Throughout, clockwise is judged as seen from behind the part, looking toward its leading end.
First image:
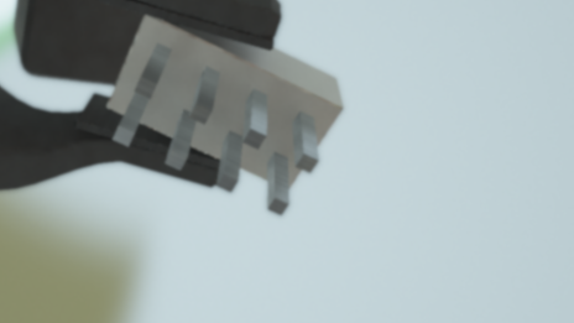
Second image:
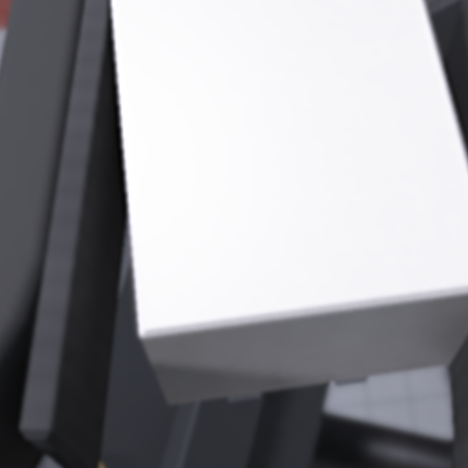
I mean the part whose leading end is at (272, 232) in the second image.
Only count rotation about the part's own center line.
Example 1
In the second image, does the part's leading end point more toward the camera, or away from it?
away
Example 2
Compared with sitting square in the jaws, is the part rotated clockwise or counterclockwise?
counterclockwise
